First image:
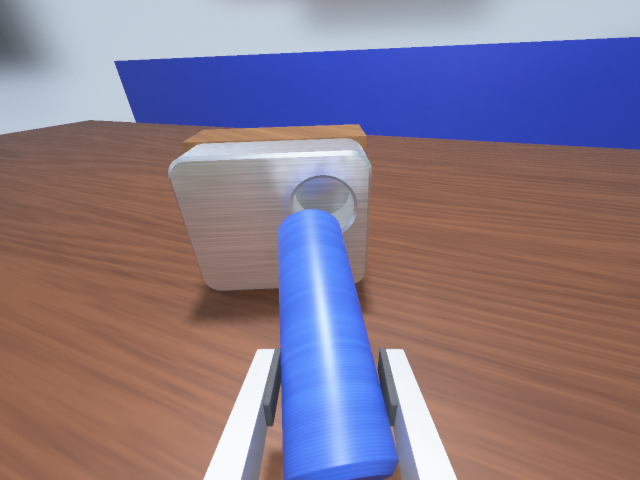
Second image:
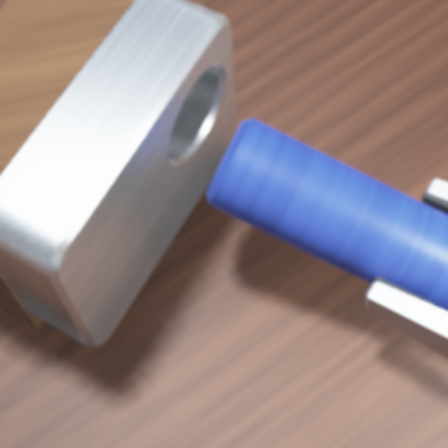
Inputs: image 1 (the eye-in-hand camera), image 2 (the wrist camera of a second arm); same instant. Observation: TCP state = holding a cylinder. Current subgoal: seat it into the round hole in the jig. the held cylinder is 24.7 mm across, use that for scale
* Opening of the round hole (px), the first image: [323, 208]
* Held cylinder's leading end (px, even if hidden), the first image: [309, 230]
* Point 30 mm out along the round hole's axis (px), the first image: [325, 247]
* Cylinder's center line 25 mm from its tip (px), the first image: [316, 281]
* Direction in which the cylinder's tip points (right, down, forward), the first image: [-0.14, -0.71, 0.69]
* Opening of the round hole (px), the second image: [197, 115]
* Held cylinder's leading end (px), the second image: [224, 158]
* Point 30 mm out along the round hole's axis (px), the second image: [301, 164]
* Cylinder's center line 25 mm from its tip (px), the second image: [311, 201]
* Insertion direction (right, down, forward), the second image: [-0.87, -0.41, 0.29]
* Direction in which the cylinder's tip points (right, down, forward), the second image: [-0.89, -0.44, 0.04]
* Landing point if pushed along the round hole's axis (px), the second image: [187, 140]
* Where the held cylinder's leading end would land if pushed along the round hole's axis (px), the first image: [309, 217]
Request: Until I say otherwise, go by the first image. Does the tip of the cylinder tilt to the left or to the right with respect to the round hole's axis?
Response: Left
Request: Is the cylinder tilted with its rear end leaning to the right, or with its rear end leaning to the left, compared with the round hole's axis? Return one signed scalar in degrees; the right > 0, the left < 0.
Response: 6.3
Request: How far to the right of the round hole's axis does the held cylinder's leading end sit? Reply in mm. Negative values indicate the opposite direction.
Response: -5.7
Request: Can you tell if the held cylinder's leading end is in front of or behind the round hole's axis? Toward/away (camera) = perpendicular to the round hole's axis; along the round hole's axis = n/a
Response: Behind
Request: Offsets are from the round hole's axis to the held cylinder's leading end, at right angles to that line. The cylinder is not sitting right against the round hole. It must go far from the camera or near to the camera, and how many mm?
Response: Near to the camera, by 4.3 mm.
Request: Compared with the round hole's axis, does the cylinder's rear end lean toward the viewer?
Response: No
